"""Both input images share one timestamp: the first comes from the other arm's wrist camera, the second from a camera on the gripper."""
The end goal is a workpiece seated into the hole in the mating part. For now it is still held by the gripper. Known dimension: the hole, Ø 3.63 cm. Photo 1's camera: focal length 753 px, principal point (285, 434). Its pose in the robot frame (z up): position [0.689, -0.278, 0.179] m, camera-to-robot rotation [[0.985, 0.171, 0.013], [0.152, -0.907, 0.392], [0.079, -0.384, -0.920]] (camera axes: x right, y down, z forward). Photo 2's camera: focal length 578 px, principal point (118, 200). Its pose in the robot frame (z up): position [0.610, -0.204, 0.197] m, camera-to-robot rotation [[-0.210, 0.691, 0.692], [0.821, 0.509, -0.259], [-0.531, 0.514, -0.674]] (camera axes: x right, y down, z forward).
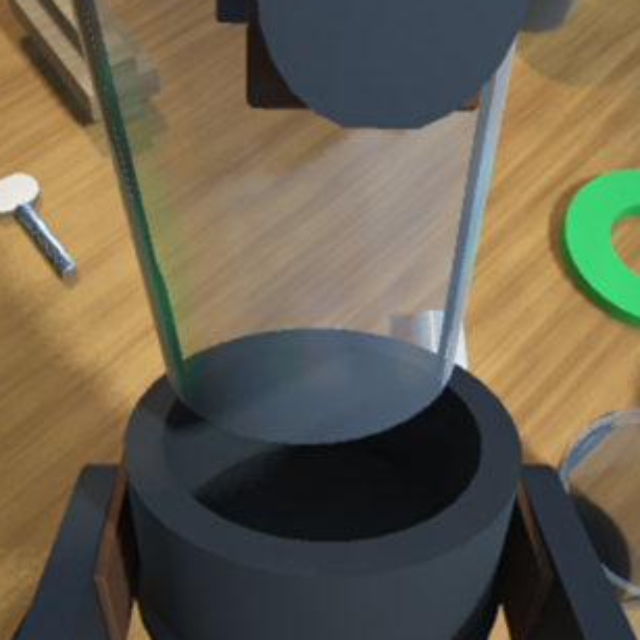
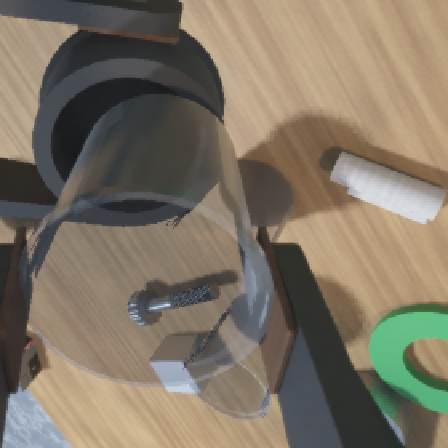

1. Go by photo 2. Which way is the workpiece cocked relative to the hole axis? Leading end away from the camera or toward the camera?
Away

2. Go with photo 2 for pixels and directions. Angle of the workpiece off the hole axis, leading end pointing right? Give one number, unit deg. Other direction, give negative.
4

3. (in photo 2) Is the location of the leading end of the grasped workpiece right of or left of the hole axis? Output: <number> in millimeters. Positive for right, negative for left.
6.9
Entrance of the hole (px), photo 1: (321, 427)
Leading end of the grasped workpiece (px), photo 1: (308, 345)
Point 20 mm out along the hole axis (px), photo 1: (328, 266)
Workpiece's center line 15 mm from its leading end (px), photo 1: (304, 226)
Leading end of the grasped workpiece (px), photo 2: (159, 165)
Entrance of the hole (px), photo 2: (128, 150)
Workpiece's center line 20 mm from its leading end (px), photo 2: (152, 215)
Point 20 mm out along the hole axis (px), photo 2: (125, 201)
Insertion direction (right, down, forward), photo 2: [0.05, -0.59, 0.81]
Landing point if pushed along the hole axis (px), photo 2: (158, 149)
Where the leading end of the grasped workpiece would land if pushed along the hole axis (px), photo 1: (307, 393)

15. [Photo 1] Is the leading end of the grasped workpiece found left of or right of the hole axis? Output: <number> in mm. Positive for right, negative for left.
-1.8

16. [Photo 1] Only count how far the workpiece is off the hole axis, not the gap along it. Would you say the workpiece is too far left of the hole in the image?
Yes
